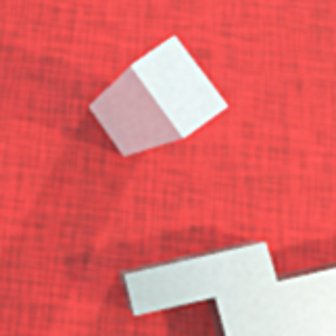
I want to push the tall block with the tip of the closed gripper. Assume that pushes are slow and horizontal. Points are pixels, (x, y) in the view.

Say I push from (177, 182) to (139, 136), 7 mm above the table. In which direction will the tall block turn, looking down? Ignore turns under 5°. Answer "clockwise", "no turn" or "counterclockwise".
no turn
